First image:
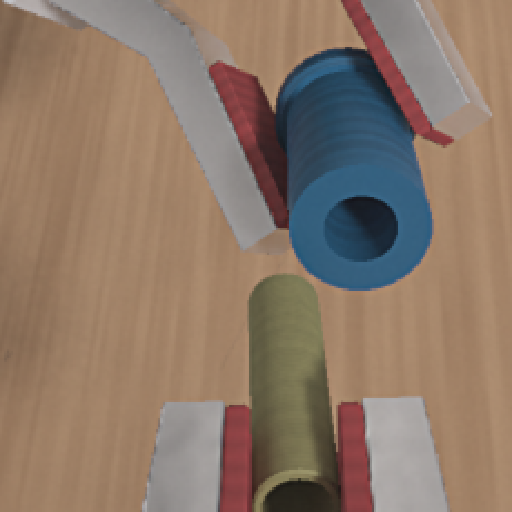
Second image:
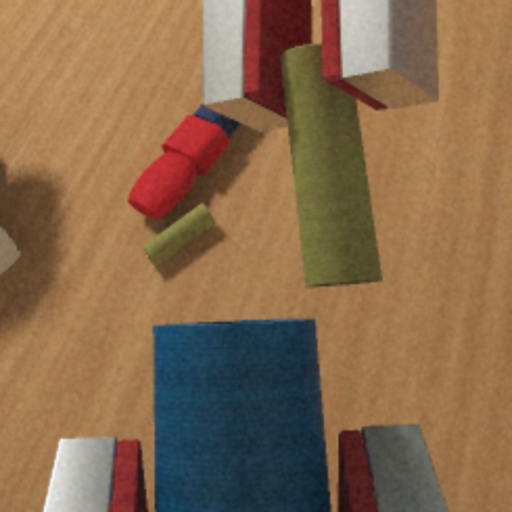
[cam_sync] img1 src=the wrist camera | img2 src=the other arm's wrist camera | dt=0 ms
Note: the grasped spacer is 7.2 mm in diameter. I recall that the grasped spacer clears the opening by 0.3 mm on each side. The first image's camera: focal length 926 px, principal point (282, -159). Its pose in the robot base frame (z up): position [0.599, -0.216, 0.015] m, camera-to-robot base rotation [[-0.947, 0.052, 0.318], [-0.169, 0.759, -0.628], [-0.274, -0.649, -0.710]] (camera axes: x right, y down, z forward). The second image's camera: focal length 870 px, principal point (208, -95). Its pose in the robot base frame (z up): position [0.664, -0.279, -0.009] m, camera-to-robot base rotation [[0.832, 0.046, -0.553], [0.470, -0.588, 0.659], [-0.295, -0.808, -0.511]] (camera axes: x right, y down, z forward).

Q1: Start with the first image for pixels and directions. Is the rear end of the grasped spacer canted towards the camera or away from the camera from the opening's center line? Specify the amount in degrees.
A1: 1° away
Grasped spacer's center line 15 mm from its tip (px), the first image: (292, 429)
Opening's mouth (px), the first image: (361, 228)
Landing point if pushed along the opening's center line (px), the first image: (283, 284)

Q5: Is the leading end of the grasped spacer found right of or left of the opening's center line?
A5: Left

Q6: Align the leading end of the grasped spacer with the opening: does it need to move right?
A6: Yes
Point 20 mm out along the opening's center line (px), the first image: (382, 384)

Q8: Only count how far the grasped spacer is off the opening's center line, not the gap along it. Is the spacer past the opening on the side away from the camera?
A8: Yes

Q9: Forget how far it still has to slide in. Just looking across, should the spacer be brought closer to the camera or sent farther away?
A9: closer
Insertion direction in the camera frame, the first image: [-0.01, -0.24, 0.97]

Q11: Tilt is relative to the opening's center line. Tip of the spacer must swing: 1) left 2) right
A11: 2
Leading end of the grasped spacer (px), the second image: (343, 283)
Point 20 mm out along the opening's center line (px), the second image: (223, 103)
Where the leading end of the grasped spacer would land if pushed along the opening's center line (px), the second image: (346, 317)
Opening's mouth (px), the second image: (234, 322)
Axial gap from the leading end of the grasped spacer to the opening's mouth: 2.8 mm
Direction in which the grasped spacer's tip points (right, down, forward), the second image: [0.07, 0.89, -0.44]
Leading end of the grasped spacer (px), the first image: (283, 303)
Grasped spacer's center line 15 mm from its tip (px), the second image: (323, 122)

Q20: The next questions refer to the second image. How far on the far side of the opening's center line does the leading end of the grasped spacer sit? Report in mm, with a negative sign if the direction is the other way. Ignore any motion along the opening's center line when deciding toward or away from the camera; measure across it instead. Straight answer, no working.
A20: 1.1
